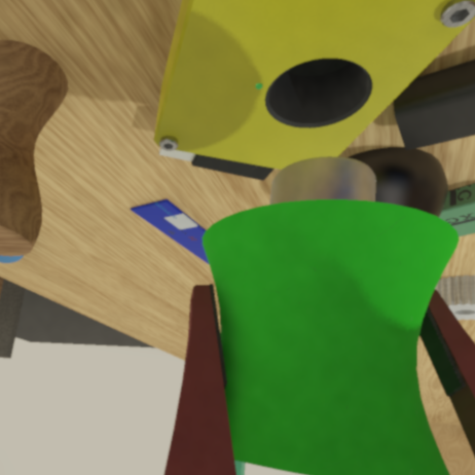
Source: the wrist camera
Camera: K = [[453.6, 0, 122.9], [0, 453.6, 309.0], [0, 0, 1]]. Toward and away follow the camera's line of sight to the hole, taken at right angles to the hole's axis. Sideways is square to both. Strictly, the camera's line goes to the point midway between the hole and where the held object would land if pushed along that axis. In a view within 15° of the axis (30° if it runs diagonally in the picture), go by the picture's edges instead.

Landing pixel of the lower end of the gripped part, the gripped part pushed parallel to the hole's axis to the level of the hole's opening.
(326, 82)
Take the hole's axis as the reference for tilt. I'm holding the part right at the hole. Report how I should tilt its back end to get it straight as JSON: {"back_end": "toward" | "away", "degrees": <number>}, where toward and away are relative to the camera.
{"back_end": "toward", "degrees": 4}
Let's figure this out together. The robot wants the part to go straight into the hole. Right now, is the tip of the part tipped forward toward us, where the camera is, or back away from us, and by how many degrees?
Forward toward us, 4 degrees.
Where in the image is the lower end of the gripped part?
(321, 180)
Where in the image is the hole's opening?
(316, 96)
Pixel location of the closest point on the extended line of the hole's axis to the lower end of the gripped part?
(311, 191)
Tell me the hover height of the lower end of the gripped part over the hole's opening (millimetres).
30.4 mm
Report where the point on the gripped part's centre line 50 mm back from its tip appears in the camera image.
(309, 371)
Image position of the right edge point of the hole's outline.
(368, 90)
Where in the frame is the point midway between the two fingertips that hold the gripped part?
(310, 291)
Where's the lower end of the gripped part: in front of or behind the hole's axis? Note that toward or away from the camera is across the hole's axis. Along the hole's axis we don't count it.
in front
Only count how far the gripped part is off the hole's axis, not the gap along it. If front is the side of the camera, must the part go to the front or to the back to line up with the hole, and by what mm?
To the back, 5.3 mm.
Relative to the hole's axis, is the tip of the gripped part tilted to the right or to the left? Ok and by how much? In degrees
right, 1°
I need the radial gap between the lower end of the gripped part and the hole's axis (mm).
5.8 mm
